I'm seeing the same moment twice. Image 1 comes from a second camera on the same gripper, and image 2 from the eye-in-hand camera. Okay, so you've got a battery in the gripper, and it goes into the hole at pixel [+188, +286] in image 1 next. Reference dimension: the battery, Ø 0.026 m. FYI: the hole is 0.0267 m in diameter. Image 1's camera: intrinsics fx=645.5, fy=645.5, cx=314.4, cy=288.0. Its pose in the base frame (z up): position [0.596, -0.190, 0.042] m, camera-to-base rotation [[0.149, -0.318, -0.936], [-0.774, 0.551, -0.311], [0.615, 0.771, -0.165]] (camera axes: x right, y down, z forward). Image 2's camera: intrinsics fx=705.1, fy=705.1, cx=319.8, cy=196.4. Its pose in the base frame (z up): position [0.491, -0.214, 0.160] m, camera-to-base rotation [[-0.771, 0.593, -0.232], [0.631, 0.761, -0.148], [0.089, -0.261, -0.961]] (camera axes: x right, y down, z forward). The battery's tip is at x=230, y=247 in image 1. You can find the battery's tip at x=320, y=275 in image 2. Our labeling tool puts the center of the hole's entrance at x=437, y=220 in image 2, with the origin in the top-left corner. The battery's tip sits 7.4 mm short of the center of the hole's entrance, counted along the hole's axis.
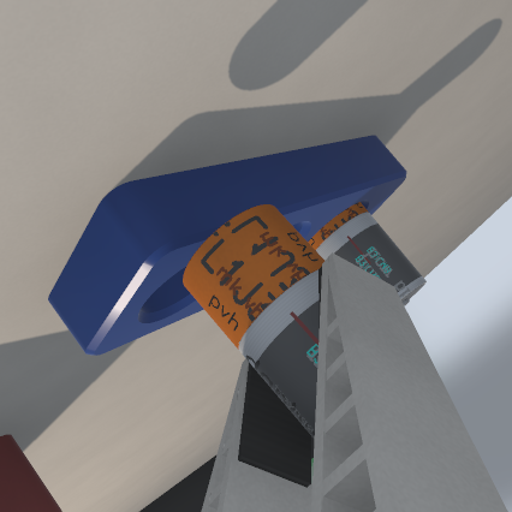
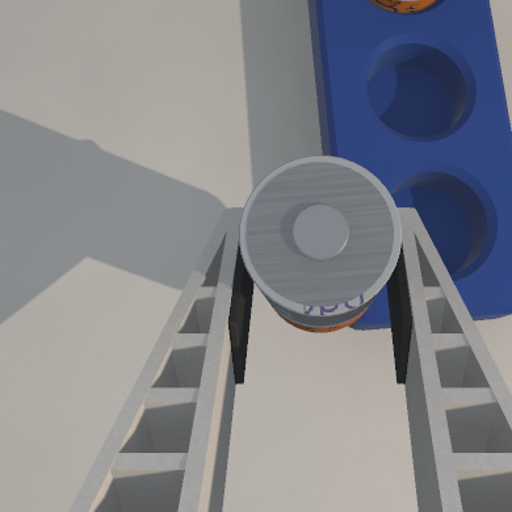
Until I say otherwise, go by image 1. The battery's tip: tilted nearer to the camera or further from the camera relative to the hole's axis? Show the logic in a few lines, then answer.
If it were straight, the battery would be seen about 73° from end-on
It's seen about 69° from end-on
Its tail end leans 73 - 69 = 4° nearer to the camera, so its tip points further from the camera
=> Further

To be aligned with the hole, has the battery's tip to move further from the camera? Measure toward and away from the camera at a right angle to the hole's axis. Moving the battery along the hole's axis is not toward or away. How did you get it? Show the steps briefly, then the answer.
Image 1: tip at x=230, y=247, hole at x=188, y=286
Image 2: tip at x=320, y=275, hole at x=437, y=220
Let g be the gap along the axis, d the offset away from image 1's camera, and s the offset to the right in image 1
s ≈ 13.6 mm
In image 1 it looks -1.6 mm out along the axis: 0.96 g + 0.28 d - 0.01 s = -1.6
In image 2 it looks -27.7 mm out along the axis: 0.34 g + 0.93 d - 0.14 s = -27.7
Solving: g = 7.3 mm, d = -30.4 mm
=> Yes

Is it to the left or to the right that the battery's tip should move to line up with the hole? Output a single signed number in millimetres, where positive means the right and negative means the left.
-13.6

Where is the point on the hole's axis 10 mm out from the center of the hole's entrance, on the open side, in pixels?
x=210, y=316

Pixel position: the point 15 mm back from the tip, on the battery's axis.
x=275, y=297

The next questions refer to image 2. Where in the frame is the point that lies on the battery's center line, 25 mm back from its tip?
x=320, y=257

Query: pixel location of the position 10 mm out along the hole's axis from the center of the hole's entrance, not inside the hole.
x=447, y=210

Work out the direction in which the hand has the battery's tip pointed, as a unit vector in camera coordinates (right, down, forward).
[0.00, 0.24, 0.97]

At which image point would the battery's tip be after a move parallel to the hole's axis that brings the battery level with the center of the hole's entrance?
x=317, y=279

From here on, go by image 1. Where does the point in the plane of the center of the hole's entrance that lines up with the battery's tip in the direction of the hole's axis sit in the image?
x=210, y=221

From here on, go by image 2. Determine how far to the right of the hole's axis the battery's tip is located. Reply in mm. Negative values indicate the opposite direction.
-29.6

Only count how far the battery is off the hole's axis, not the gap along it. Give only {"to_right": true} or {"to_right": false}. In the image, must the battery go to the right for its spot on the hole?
{"to_right": true}
